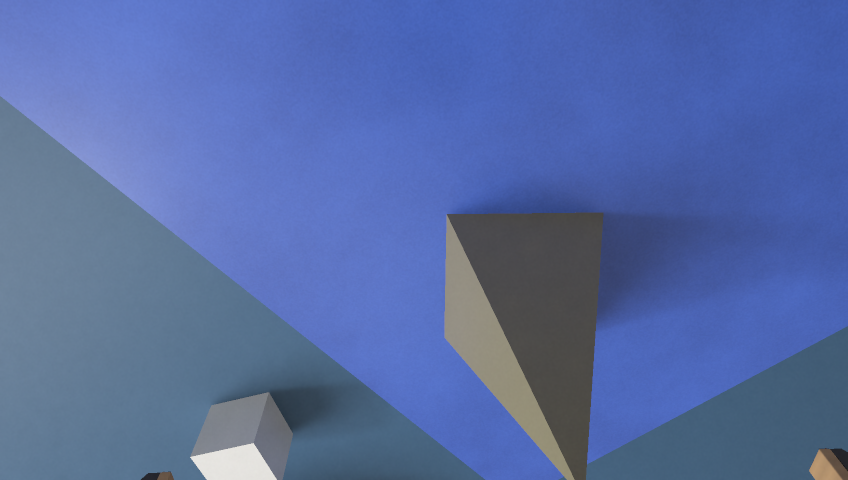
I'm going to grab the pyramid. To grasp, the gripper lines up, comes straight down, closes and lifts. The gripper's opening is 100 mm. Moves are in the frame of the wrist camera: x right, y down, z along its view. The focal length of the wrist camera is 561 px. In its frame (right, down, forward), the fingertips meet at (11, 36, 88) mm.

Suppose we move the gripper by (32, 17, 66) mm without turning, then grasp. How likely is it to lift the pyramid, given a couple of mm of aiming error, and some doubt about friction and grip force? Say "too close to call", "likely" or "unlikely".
unlikely

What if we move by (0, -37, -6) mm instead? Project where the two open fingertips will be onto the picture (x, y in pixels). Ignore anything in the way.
(156, 248) and (842, 224)

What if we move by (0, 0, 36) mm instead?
(247, 411) and (700, 395)
